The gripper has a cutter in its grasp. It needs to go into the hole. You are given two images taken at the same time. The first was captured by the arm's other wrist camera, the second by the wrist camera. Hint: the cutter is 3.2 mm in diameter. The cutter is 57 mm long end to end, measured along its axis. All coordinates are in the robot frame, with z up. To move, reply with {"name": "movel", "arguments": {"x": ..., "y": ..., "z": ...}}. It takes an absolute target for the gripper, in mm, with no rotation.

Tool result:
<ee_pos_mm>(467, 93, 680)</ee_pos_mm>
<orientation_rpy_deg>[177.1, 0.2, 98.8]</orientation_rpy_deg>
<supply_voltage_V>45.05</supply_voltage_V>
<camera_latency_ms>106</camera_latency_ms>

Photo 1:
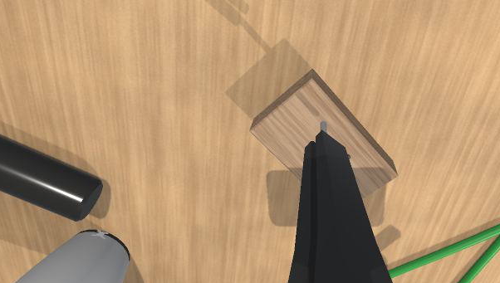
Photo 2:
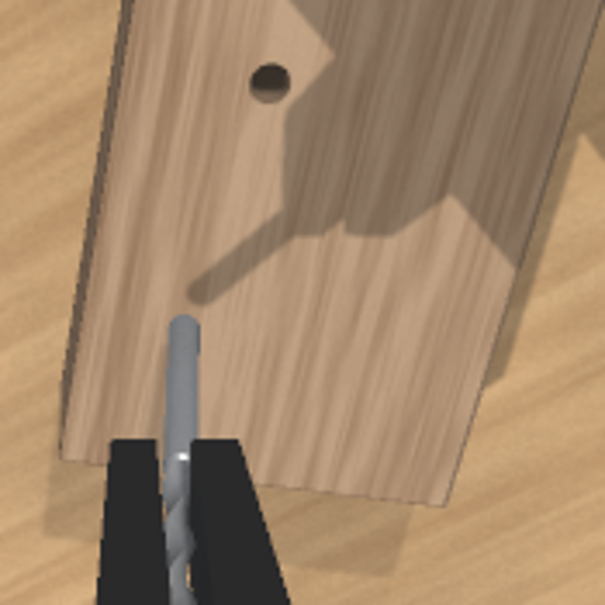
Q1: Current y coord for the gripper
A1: 93
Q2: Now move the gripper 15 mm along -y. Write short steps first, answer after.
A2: Now at (467, 93, 680)
Move by (0, -15, 0)
x: 467 + 0 = 467
y: 93 - 15 = 78
z: 680 + 0 = 680
Answer: {"name": "movel", "arguments": {"x": 467, "y": 78, "z": 680}}
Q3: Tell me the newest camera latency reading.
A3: 106 ms
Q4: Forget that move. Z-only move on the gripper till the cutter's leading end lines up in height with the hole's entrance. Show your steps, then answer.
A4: Now at (467, 93, 680)
Move by (0, 0, -4)
x: 467 + 0 = 467
y: 93 + 0 = 93
z: 680 - 4 = 676
Answer: {"name": "movel", "arguments": {"x": 467, "y": 93, "z": 676}}
